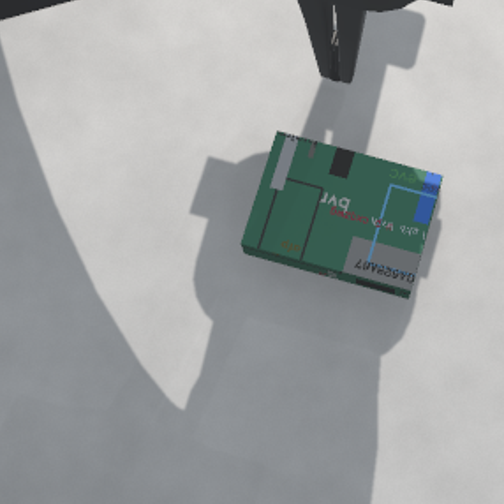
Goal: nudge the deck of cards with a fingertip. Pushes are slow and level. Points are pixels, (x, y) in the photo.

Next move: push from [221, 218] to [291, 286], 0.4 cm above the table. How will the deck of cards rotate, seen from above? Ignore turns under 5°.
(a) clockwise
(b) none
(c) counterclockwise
c
